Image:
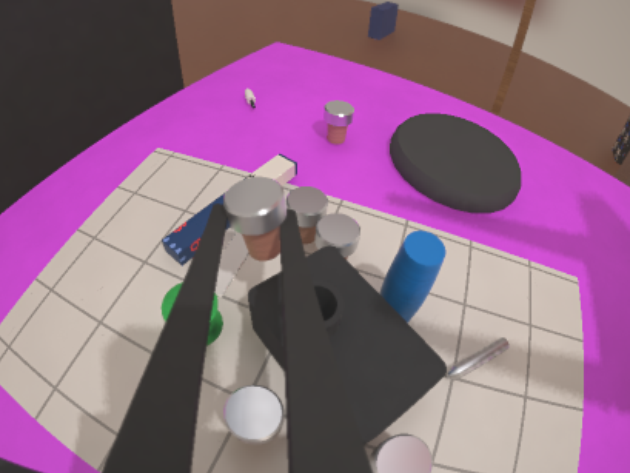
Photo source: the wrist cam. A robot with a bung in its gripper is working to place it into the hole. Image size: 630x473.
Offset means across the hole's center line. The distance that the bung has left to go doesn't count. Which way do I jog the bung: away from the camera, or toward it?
toward

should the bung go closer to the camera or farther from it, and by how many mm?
closer to the camera, 27 mm

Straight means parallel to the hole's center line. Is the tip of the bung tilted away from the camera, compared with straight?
No

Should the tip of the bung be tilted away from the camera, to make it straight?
Yes

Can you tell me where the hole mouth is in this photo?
(315, 303)

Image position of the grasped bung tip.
(265, 247)

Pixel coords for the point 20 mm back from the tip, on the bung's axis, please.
(257, 215)

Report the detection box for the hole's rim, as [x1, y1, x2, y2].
[294, 285, 337, 322]

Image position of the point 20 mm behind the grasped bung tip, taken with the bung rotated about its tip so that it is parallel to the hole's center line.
(263, 218)

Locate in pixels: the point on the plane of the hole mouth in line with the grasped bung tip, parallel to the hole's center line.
(265, 251)

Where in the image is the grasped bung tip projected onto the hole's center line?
(316, 300)
